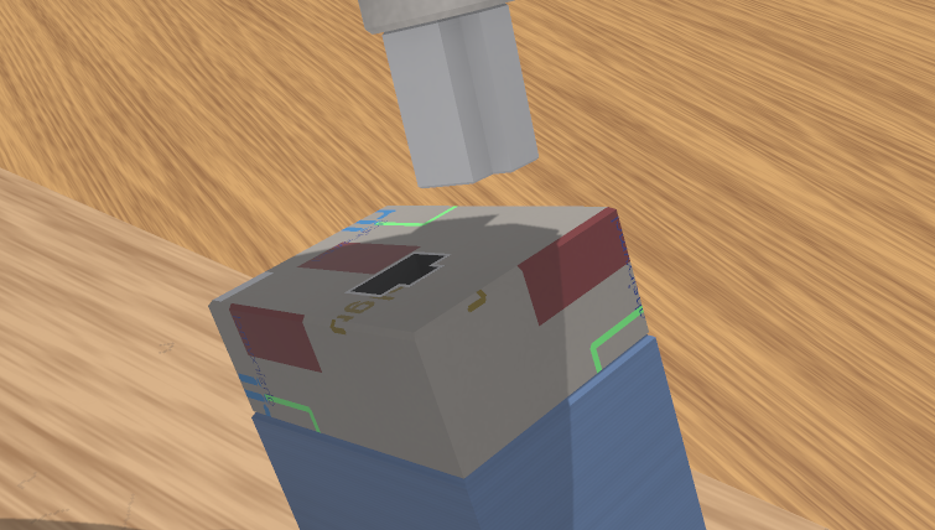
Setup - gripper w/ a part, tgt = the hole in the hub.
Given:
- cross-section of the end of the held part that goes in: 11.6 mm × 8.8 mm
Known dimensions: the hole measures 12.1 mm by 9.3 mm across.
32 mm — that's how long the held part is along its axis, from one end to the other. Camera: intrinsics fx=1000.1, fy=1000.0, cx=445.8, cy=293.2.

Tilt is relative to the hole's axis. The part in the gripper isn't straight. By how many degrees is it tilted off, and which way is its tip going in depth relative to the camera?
4°, tip toward the camera
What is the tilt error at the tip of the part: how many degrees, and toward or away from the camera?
4° toward the camera
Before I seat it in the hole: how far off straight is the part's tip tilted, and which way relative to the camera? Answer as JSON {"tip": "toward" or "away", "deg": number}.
{"tip": "toward", "deg": 4}
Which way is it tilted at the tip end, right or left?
left
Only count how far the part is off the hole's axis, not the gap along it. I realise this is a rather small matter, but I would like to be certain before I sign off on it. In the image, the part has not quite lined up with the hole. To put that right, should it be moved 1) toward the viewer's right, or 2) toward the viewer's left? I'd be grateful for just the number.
2
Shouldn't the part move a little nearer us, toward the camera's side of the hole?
No
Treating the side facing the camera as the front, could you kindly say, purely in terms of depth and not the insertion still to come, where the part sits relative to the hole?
In front of it
